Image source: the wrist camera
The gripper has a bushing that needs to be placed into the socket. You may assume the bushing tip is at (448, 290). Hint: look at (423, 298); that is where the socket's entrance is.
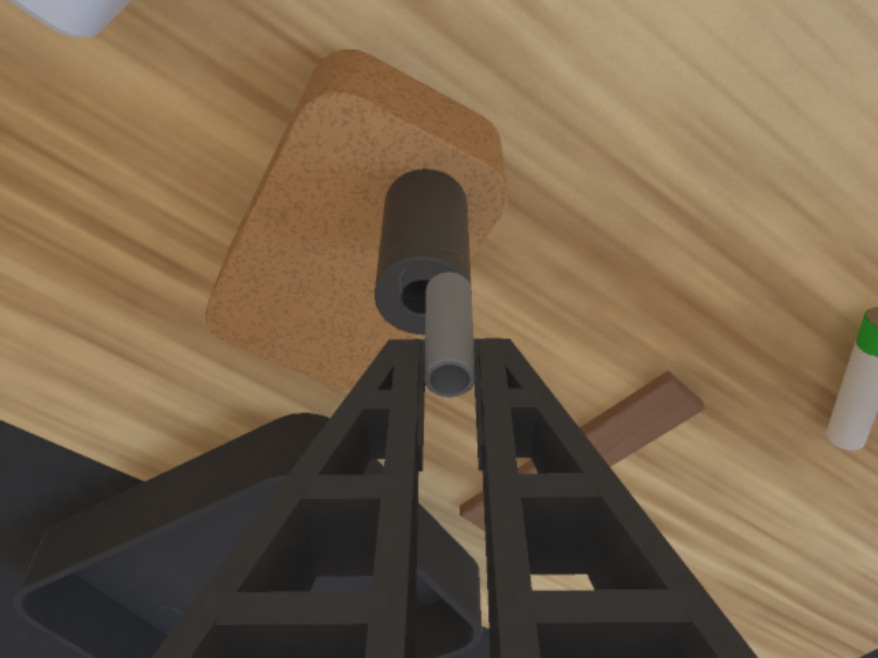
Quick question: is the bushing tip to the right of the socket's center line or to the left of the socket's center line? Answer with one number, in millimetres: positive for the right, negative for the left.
4.2

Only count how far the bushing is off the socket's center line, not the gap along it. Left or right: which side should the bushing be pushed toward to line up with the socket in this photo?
left

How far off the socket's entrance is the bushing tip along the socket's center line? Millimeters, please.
10.6 mm

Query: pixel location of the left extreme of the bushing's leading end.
(426, 290)

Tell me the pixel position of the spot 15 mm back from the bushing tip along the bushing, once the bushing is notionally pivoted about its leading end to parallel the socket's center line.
(449, 352)

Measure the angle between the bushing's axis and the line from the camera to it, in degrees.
36

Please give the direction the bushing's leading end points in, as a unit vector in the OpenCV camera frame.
[0.00, -0.62, 0.79]

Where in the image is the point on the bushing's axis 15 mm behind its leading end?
(449, 352)

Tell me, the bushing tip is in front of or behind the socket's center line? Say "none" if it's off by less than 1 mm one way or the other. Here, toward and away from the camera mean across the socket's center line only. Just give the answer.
in front

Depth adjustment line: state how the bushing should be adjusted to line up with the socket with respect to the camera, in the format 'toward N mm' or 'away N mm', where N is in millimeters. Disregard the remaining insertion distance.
away 9.4 mm

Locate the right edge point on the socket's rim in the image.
(444, 298)

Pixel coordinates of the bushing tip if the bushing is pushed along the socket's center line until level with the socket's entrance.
(448, 253)

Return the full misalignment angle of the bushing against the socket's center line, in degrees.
0
